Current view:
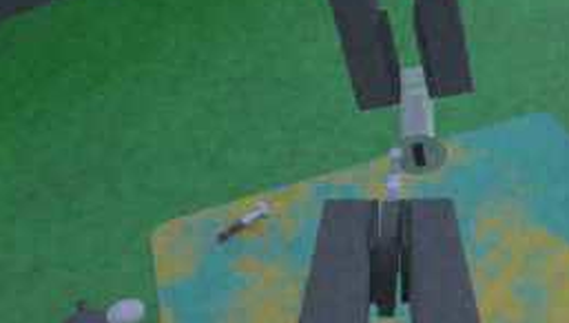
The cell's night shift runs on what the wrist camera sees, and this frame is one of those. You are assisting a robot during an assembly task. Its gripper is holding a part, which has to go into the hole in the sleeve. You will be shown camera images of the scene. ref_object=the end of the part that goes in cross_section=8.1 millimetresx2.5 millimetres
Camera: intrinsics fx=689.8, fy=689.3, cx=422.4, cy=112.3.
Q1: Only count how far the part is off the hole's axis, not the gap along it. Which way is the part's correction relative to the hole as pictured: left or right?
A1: Right

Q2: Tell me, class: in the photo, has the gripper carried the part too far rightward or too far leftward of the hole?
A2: It has carried it too far leftward.

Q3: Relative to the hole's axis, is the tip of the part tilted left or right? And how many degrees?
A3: Right, 3°

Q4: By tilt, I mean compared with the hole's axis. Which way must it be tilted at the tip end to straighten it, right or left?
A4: left

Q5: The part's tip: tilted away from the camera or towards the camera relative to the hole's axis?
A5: Towards

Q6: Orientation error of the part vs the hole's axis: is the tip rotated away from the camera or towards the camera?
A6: Towards

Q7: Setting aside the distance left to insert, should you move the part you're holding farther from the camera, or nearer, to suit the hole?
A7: Farther

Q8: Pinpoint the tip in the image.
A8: (396, 147)

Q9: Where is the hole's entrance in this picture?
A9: (418, 154)

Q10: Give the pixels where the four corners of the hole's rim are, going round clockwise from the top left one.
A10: (410, 143), (422, 142), (426, 165), (415, 167)

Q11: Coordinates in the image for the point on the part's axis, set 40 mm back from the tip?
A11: (386, 297)

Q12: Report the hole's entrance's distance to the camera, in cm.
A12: 17.4 cm

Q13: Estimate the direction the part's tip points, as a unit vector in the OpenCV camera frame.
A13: [0.03, -0.73, 0.68]

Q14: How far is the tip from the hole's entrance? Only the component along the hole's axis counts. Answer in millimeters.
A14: 2.2 mm

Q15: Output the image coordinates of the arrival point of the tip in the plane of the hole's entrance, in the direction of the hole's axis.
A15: (396, 141)

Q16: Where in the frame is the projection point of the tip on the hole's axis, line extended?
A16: (419, 161)
